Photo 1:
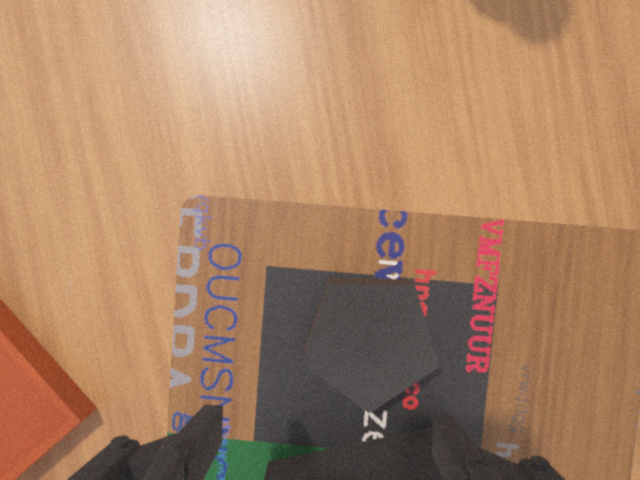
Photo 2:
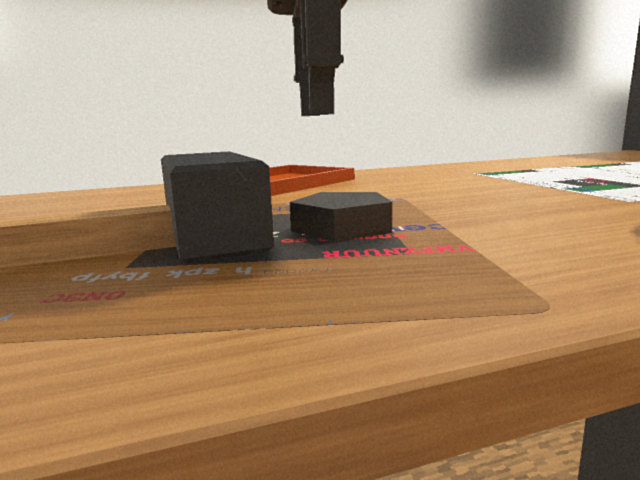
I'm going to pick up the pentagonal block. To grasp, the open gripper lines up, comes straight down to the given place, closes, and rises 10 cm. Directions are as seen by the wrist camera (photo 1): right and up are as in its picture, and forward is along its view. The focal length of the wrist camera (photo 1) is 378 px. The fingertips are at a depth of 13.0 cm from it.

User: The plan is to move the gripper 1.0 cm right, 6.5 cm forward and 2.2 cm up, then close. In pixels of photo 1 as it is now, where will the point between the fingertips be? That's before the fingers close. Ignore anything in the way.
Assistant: [344, 324]

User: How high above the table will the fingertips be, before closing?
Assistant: 0.7 cm

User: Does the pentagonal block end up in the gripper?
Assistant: No.

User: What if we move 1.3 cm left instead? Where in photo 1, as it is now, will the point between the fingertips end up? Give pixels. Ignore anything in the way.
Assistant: [290, 429]

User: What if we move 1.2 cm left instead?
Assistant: [291, 429]

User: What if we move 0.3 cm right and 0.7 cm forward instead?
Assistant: [335, 419]

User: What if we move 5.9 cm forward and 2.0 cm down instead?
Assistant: [324, 410]

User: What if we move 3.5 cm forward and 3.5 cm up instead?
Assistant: [325, 308]
